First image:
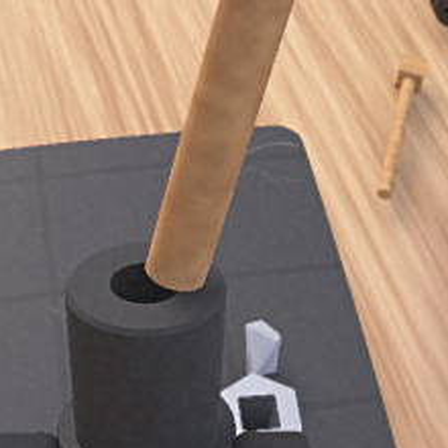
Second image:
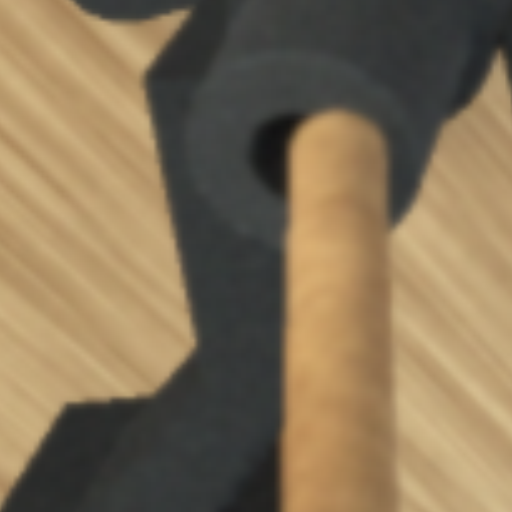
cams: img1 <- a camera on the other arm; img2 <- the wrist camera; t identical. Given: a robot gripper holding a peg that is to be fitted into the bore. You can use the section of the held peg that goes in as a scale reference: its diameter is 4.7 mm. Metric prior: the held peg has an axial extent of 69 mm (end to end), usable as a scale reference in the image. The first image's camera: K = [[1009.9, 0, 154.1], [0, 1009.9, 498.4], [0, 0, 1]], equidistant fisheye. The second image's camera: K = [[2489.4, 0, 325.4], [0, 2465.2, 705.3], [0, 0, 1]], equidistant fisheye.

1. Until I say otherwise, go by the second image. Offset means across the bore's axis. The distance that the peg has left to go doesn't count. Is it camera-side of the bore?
Yes.
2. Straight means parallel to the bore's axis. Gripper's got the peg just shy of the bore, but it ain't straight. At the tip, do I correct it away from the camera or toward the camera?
Toward
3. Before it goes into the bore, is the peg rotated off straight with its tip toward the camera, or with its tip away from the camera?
It's rotated with its tip away from the camera.
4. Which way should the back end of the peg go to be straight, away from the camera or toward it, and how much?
Away from the camera, 7 degrees.
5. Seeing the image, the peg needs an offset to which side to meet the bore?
The left
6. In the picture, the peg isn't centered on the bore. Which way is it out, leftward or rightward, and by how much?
Rightward, 1.6 mm
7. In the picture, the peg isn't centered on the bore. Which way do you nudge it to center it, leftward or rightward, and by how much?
Leftward, 1.6 mm
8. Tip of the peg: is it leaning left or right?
Left.
